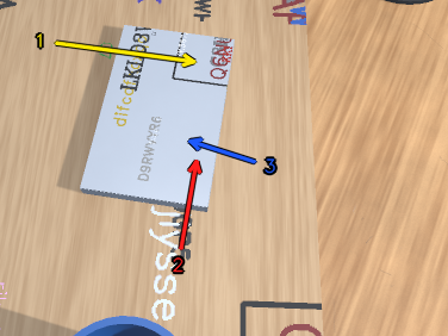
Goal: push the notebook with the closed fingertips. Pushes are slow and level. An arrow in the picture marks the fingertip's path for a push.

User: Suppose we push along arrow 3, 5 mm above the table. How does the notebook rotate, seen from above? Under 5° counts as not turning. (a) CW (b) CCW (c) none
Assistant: a

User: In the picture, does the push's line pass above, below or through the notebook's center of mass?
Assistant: Below it

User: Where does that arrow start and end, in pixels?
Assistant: From (254, 161) to (190, 141)
